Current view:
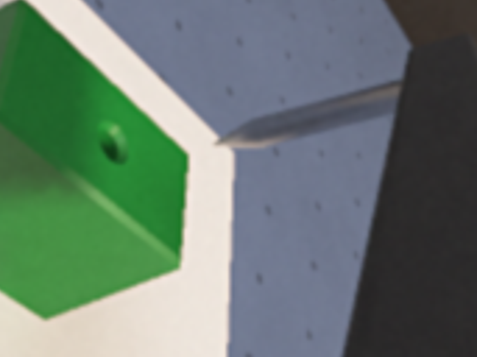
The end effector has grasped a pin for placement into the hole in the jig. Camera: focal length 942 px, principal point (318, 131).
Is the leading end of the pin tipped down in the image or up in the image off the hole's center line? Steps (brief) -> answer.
Leading end at (214, 144)
30 mm back along its center line: (390, 98)
If it were straight, that would be at (377, 74)
The difference has a component of 28.0 px down in the image
At about 6.49 px/mm, that's 28.0 / 6.49 = 4.3 mm
Its back end leans asin(4.3 / 30) = 8° that way, so its leading end points up in the image
Answer: Up
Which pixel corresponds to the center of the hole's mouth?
(113, 142)
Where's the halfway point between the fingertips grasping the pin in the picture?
(450, 72)
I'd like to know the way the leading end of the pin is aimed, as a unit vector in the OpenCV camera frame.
[-0.94, 0.24, 0.24]
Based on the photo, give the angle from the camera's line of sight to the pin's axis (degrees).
70 degrees
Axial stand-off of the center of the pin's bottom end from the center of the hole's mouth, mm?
17.7 mm
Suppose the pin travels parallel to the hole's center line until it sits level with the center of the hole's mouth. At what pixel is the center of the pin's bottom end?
(128, 181)
